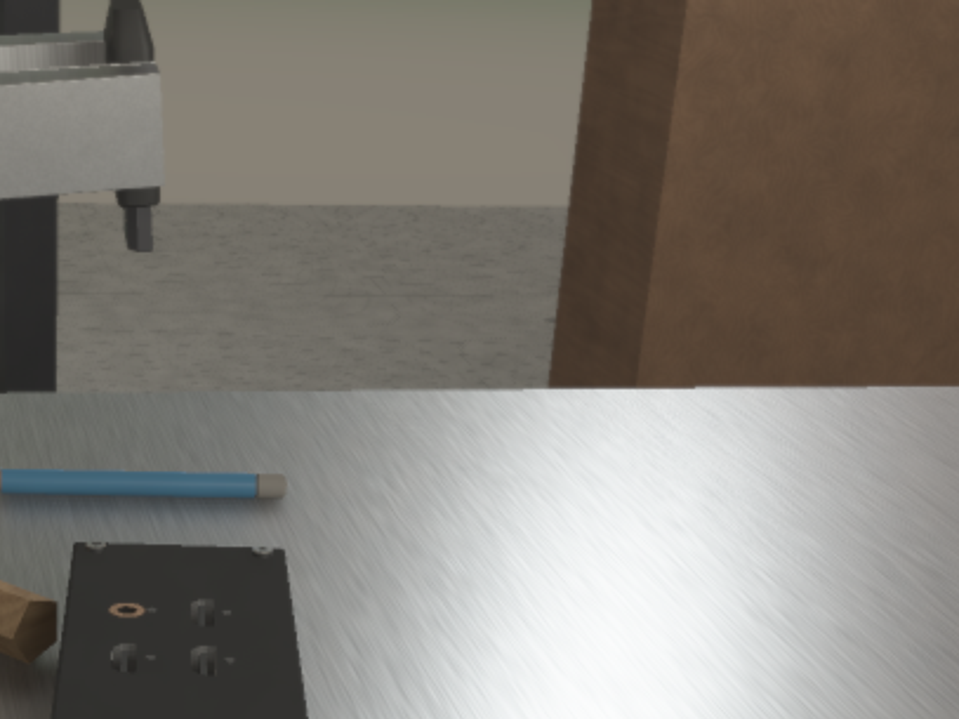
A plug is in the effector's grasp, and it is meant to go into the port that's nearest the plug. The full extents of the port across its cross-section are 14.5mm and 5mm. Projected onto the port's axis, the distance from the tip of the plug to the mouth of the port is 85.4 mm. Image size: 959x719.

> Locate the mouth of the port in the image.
(124, 657)
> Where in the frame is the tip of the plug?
(138, 242)
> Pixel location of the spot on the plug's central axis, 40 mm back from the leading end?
(127, 17)
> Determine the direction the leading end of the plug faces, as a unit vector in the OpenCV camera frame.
[0.04, 0.88, 0.48]
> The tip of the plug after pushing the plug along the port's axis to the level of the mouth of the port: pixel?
(127, 664)
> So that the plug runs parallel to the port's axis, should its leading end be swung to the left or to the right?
Left
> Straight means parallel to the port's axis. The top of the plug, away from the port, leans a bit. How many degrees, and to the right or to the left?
4° to the left
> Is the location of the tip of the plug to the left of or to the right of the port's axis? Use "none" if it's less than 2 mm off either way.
none
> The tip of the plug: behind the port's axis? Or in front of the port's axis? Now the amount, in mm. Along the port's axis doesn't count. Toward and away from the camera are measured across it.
In front, 4 mm
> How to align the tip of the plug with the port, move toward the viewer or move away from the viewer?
Away
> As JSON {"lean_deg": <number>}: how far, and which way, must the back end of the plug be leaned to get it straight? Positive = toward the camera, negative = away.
{"lean_deg": -4}
